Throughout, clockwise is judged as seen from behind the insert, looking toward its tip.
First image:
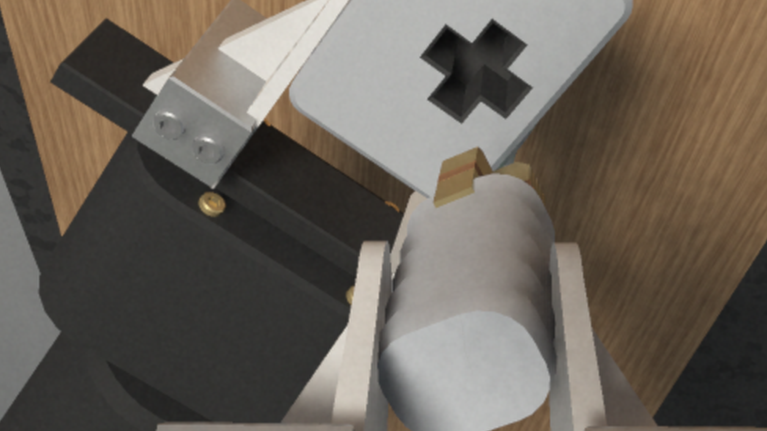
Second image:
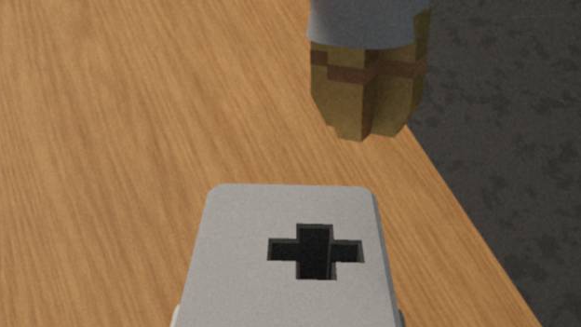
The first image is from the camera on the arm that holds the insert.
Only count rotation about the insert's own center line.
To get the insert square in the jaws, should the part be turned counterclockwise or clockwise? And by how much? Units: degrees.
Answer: Clockwise, 26 degrees
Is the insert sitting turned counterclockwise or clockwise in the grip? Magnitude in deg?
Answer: Counterclockwise, 26 degrees
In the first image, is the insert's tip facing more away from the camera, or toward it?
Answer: Away
